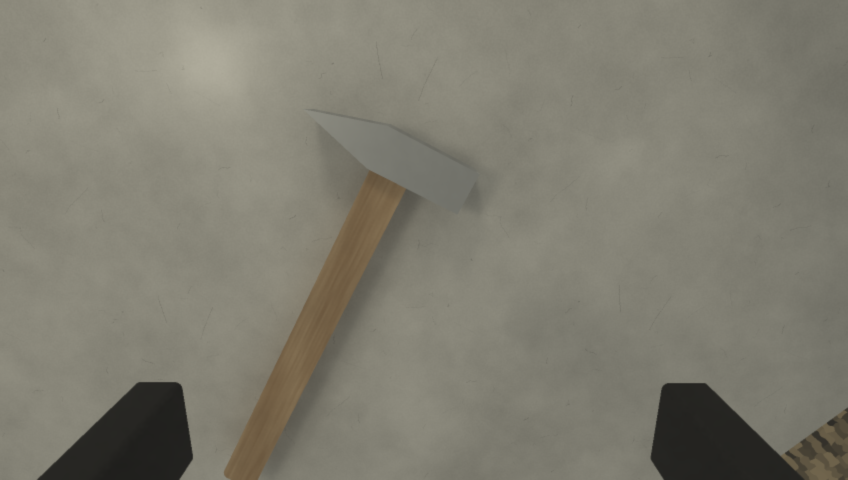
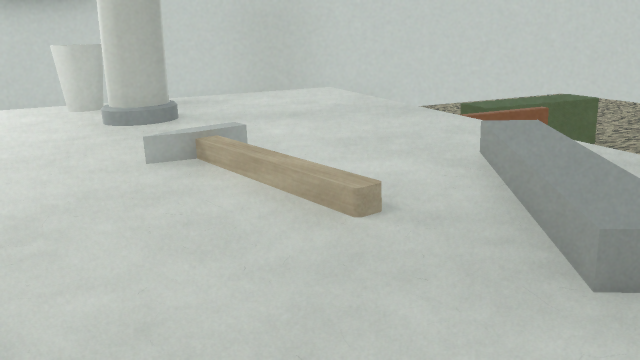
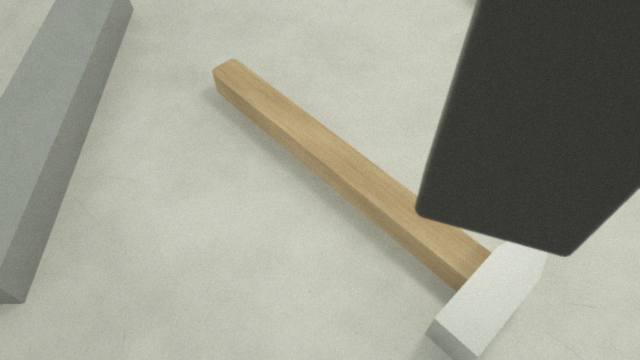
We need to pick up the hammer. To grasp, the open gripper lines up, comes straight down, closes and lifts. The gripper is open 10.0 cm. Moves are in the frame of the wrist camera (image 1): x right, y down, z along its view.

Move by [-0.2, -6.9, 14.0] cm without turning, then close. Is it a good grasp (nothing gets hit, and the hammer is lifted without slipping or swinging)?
Yes.

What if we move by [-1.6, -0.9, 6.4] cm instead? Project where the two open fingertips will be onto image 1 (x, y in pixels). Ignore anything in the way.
[232, 326] and [518, 327]

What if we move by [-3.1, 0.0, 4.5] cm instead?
[160, 366] and [483, 366]

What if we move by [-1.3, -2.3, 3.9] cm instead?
[210, 292] and [547, 293]

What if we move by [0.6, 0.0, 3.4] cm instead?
[269, 375] and [617, 376]
